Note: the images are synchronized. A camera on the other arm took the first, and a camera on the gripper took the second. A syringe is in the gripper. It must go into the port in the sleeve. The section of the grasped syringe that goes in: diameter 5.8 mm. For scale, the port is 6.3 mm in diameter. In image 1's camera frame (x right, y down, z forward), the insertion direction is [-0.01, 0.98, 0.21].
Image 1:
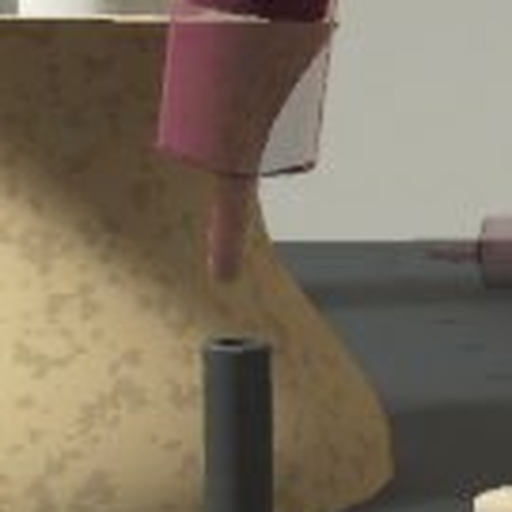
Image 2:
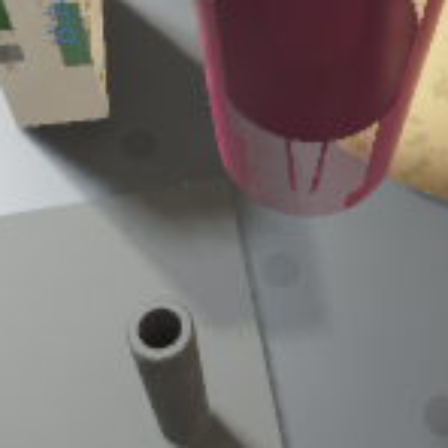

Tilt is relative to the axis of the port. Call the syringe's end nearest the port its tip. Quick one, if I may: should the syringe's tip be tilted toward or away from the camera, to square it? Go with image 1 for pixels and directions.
Toward
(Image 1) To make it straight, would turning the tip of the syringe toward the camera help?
Yes
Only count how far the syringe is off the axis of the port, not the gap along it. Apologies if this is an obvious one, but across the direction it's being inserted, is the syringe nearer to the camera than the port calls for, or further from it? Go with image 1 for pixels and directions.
further
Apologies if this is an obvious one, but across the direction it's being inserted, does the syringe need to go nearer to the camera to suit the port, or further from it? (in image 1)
nearer
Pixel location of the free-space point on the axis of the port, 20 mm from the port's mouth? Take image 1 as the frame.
[234, 198]
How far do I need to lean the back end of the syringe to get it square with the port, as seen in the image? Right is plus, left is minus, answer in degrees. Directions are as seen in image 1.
-7°
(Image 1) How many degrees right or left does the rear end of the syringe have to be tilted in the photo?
7° left.
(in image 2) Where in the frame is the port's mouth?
[159, 328]
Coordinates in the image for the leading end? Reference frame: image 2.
[304, 180]
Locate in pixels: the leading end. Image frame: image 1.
[223, 275]
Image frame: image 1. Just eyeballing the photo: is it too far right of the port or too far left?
It's too far left.
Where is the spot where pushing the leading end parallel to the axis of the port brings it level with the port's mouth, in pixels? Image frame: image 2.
[302, 196]
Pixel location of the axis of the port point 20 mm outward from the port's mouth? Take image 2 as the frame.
[143, 268]
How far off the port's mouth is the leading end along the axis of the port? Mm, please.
5.0 mm
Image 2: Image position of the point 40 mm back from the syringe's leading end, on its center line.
[312, 57]
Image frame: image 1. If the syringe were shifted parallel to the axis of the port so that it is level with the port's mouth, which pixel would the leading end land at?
[224, 308]
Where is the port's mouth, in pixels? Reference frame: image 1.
[236, 342]
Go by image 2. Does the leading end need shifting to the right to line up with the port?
No
